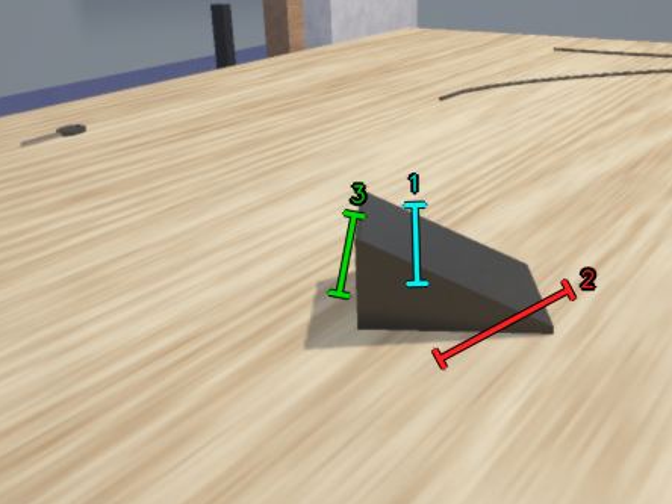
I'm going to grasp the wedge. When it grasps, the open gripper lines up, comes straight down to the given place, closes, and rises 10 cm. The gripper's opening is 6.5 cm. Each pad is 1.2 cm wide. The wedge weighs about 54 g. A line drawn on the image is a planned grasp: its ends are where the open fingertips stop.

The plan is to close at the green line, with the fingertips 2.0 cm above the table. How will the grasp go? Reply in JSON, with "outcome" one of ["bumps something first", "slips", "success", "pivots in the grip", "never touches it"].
{"outcome": "success"}
